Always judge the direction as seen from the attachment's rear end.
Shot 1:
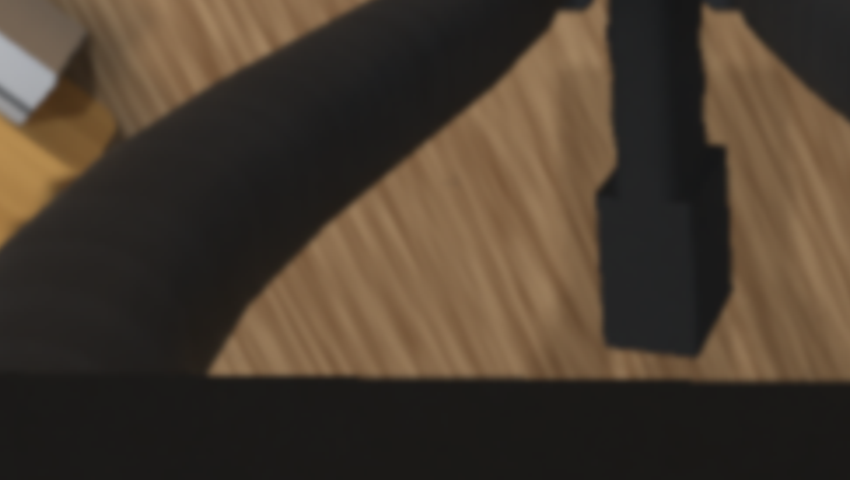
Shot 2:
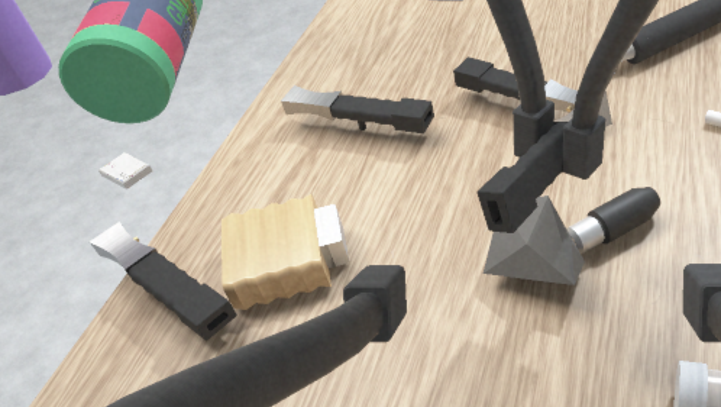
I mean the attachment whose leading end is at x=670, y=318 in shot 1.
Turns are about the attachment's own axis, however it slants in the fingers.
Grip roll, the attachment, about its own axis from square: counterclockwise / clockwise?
Clockwise
